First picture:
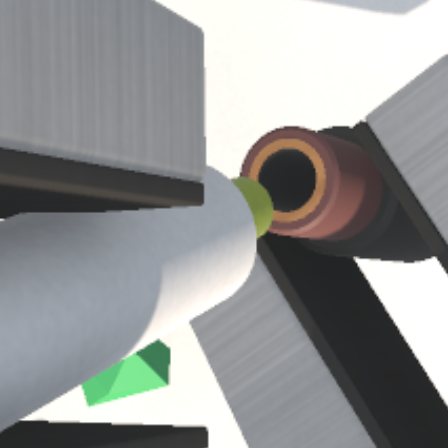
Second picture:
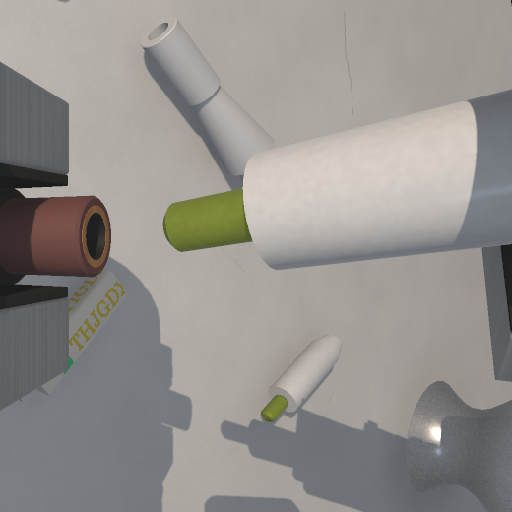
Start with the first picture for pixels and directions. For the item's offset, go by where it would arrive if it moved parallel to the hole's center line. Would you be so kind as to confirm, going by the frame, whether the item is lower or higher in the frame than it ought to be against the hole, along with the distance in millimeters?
Lower, 3.0 mm
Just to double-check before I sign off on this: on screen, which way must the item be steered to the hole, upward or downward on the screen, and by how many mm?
Upward, 3.0 mm
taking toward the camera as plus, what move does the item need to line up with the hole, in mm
-1.8 mm
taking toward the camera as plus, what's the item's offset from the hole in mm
+1.8 mm
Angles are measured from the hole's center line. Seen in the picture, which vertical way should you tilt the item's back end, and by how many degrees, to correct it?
Up, 15°
